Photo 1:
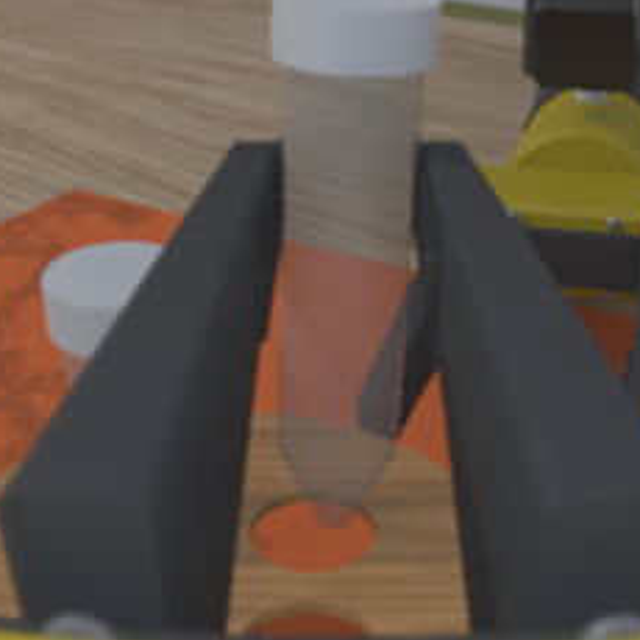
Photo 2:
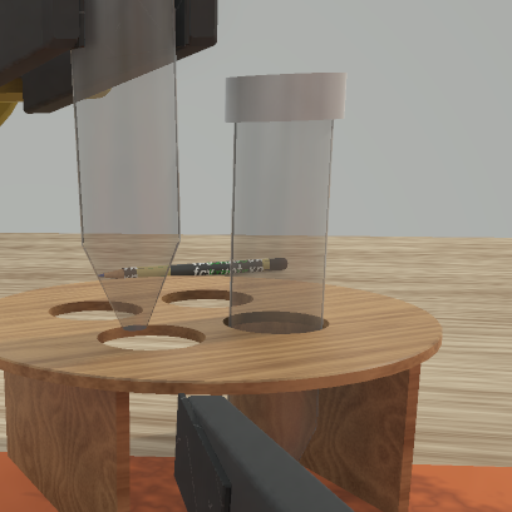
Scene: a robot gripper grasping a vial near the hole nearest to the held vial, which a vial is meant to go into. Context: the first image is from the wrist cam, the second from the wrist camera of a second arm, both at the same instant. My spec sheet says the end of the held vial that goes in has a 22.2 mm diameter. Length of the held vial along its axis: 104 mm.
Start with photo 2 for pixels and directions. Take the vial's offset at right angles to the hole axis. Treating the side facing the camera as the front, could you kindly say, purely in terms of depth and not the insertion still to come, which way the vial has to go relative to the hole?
Toward the back
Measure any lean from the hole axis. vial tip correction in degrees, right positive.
-2
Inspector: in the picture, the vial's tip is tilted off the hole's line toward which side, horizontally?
Right
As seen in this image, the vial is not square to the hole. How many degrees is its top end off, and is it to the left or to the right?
2 degrees, to the left
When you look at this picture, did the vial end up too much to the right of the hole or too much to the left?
left
